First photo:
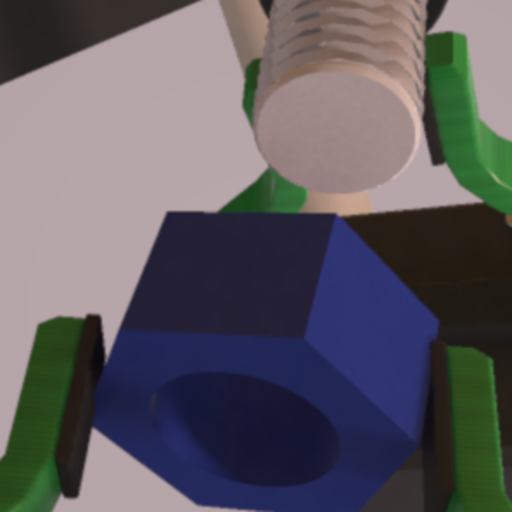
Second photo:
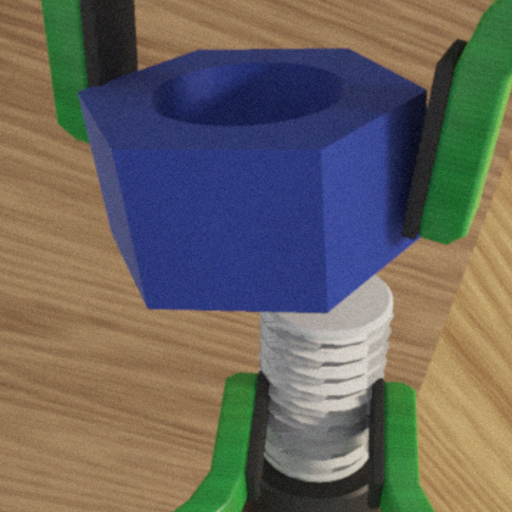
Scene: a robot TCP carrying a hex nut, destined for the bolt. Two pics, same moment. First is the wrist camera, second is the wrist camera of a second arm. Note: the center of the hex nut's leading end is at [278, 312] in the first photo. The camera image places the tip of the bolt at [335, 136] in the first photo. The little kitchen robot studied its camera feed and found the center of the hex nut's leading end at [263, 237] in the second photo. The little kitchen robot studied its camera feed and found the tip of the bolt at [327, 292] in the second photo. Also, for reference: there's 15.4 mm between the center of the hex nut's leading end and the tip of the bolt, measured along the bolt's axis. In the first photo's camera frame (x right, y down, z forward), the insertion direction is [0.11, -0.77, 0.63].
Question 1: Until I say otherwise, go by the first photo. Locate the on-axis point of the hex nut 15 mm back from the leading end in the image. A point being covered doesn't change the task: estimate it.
[248, 417]
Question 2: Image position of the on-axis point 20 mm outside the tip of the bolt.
[322, 265]
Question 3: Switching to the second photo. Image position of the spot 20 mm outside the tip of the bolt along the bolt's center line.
[337, 162]
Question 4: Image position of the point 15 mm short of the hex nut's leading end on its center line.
[250, 110]
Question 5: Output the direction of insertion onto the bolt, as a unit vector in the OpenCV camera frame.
[-0.07, 0.77, 0.64]
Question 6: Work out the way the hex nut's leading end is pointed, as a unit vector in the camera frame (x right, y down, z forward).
[0.04, 0.80, 0.60]
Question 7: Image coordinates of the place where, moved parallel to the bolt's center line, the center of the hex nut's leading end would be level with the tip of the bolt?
[261, 339]
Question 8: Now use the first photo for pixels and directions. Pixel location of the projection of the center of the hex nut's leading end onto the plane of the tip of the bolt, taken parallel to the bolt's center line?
[291, 217]
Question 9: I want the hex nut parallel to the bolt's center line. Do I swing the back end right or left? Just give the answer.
Right
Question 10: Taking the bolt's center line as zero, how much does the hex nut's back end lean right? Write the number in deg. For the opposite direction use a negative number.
-6
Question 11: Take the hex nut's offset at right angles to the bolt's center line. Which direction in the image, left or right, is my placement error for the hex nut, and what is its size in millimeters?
Left, 4.1 mm
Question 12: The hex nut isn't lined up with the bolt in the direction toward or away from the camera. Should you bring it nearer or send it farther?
Nearer
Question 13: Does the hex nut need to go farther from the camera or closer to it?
Closer to the camera, by 13.9 mm.
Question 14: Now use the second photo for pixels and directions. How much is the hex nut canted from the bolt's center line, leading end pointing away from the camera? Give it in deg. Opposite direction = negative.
-2
